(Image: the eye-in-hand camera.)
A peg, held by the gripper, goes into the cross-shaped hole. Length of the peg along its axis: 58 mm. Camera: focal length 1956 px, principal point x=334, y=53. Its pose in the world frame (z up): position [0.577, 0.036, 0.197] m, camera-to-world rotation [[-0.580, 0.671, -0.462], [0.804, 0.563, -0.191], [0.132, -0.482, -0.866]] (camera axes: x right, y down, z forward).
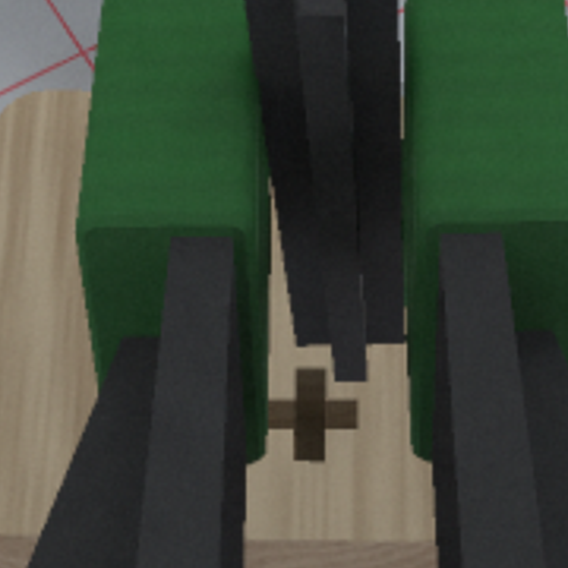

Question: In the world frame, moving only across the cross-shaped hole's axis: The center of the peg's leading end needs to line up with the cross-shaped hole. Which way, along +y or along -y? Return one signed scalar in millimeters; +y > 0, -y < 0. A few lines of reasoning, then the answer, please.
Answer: Move right ≈ -3.4 mm, along [-0.57, 0.81, 0.12]
Move farther from the camera ≈ 2.0 mm, along [-0.82, -0.57, 0.00]
y: -3.4 × 0.81 + 2.0 × -0.57 = -3.9 mm
Answer: -3.9

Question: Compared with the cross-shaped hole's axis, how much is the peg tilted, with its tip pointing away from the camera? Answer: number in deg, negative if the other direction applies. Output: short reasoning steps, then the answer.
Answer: Tip at x=350, y=331
50 mm back along its center line: x=324, y=15
If it were straight, that would be at x=362, y=17
The difference has a component of 2.5 px farther from the camera
At about 14.85 px/mm, that's 2.5 / 14.85 = 0.2 mm
Its rear end leans asin(0.2 / 50) = 0° that way
Answer: 0

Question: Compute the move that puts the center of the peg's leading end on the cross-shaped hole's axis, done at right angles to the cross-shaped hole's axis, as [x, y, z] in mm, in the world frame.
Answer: [0.3, -3.9, -0.4]

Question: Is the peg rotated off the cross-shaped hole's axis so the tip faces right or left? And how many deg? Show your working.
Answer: Tip at x=350, y=331
50 mm back along its center line: x=324, y=15
If it were straight, that would be at x=362, y=17
The difference has a component of 38.7 px left
At about 17.2 px/mm, that's 38.7 / 17.2 = 2.3 mm
Its rear end leans asin(2.3 / 50) = 3° that way, so its tip points right
Answer: Right, 3°

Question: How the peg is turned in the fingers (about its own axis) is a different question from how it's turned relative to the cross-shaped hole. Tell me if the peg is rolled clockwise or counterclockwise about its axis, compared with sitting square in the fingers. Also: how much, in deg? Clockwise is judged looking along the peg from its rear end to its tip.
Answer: 0°

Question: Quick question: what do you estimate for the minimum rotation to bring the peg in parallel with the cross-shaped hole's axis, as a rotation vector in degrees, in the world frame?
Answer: [-2, -1, 0]

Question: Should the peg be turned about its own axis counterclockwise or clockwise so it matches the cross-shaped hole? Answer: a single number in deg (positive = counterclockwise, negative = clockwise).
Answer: -1

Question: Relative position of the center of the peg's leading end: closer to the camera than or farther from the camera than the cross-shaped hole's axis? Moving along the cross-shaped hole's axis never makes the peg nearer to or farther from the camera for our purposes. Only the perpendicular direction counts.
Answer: Closer

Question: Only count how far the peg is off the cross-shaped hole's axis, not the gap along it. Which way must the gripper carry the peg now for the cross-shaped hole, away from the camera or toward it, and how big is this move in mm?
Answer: Away from the camera, 2.0 mm.

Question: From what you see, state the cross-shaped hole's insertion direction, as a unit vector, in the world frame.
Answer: [-0.07, 0.10, -0.99]
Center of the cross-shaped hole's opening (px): x=309, y=414
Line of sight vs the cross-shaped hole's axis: 19°
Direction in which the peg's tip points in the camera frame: [0.04, 0.49, 0.87]
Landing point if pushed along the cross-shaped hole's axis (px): x=345, y=435
